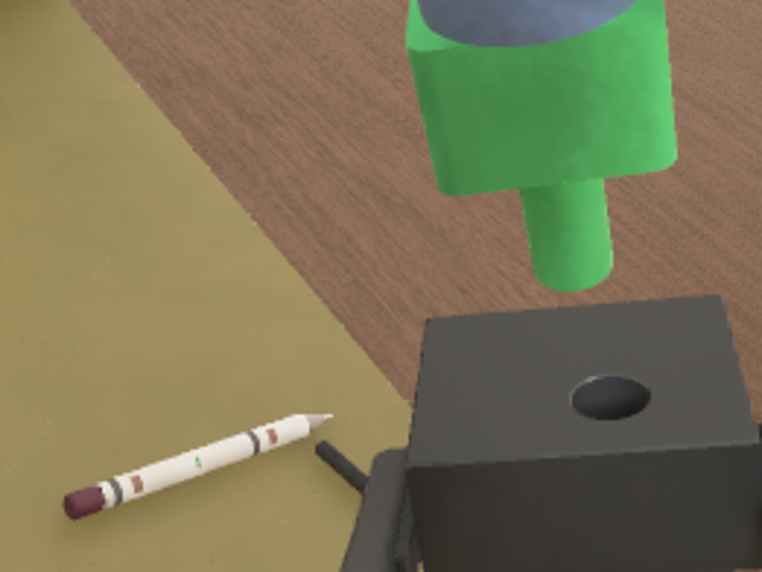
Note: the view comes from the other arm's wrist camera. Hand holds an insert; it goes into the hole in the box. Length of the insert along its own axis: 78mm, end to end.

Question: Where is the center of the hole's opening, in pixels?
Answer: (610, 396)
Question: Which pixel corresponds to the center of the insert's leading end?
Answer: (573, 267)
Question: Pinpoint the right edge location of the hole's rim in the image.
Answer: (649, 393)
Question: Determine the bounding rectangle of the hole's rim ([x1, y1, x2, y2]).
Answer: [571, 374, 649, 419]
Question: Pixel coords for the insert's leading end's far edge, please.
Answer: (571, 244)
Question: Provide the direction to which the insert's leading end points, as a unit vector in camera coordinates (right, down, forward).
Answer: [0.17, 0.79, 0.59]
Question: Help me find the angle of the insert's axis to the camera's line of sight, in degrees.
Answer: 52
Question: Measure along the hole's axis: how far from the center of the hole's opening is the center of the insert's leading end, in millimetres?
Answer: 19.9 mm
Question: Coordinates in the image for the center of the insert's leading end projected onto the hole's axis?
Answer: (597, 245)
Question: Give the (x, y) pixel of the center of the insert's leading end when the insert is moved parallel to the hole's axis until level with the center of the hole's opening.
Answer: (588, 421)
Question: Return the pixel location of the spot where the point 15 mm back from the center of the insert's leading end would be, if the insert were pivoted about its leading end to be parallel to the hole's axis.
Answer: (560, 137)
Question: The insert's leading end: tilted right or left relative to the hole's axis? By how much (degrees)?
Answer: 2° right
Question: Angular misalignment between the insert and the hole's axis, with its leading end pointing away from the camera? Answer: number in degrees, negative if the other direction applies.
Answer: 10
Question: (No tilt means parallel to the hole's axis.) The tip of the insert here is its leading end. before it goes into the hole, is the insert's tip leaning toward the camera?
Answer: no
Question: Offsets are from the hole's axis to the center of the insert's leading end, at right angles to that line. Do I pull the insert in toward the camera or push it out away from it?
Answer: Push it out away from the camera, 4.5 mm.
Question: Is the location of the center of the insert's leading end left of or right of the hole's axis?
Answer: left
